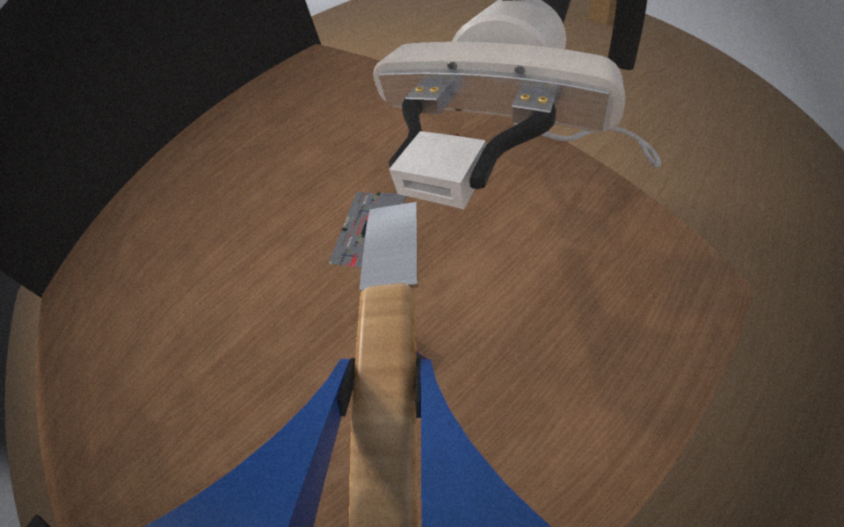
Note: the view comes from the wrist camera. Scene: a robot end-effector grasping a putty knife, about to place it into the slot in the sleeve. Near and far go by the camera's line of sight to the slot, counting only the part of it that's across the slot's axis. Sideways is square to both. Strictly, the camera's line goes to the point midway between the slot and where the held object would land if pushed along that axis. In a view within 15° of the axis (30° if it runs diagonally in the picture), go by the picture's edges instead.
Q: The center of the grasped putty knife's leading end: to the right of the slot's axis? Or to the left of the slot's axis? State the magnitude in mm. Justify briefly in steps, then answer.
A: Tip at [392, 206], slot at [426, 188]
Gap along the axis ≈ 11.4 mm
Pushed straight in, it lands at [408, 184]
Its miss has a component of 17.0 px to the left
Scale that way ≈ 2.81 px/mm
Offset = 17.0 / 2.81 = 6.0 mm
Answer: left, 6.0 mm
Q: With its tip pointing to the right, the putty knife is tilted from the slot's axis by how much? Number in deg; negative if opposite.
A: -22
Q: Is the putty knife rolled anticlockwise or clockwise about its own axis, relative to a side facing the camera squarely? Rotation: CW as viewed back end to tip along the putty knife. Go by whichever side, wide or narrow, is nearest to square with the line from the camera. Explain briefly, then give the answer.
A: Across its tip, its midline runs from [370, 210] to [416, 202]
Square to the camera, that would run from [369, 205] to [416, 208]
So it's rolled about 17° anticlockwise
Answer: anticlockwise
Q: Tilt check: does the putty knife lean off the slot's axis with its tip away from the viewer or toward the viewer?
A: away
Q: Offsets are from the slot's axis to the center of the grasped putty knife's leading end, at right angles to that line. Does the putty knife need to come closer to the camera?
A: Yes.
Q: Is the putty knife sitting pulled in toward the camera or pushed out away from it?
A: Pushed out away from the camera, 3.7 mm.
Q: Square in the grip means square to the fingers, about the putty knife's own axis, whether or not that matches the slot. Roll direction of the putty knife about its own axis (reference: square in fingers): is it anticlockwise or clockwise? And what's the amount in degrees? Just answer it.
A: anticlockwise, 10 degrees
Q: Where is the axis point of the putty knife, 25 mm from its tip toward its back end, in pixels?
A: [389, 267]
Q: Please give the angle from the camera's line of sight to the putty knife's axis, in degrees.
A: 45 degrees
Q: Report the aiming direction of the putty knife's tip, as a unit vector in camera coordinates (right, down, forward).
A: [-0.02, -0.82, 0.57]
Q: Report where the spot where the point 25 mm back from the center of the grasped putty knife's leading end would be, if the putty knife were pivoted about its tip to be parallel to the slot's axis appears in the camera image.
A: [353, 264]
